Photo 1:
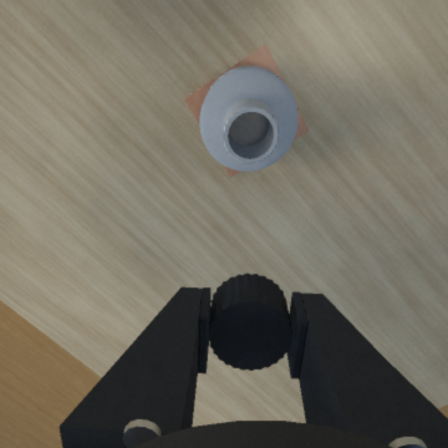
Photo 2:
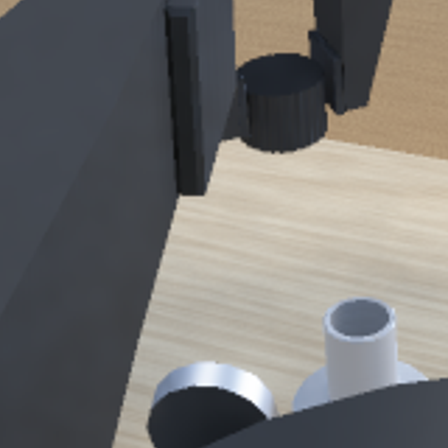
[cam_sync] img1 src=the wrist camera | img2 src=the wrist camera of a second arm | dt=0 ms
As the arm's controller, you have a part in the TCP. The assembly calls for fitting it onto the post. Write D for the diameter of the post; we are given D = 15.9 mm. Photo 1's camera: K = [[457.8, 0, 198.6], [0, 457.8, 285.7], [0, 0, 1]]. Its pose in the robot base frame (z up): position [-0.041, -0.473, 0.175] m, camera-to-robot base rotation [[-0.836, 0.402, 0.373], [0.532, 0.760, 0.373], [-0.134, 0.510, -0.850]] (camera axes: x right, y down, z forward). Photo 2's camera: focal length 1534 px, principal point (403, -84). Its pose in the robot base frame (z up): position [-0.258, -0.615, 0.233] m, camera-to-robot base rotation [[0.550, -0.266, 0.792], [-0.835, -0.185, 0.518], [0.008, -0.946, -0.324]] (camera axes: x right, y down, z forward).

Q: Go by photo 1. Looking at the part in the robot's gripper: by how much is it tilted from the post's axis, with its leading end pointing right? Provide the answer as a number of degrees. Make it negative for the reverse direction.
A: 0

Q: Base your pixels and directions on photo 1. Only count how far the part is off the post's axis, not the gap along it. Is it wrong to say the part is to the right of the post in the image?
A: Yes

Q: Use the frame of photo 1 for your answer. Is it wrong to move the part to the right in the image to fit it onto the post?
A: No

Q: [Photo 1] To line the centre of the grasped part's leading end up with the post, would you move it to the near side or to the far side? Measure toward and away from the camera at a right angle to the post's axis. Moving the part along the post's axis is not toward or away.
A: Near side
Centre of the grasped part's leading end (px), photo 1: (248, 307)
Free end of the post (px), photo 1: (250, 135)
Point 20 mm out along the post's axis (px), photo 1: (253, 151)
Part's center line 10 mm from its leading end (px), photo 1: (249, 326)
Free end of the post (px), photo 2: (359, 318)
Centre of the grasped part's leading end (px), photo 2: (283, 129)
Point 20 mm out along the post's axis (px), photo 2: (355, 241)
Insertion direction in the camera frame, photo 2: [0.03, 0.92, 0.39]
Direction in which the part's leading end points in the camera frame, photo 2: [0.03, 0.92, 0.39]
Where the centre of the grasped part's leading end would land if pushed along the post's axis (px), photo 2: (290, 223)
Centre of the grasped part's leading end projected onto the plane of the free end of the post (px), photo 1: (246, 265)

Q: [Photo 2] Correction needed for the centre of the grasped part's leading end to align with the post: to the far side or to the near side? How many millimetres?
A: 39 mm to the near side
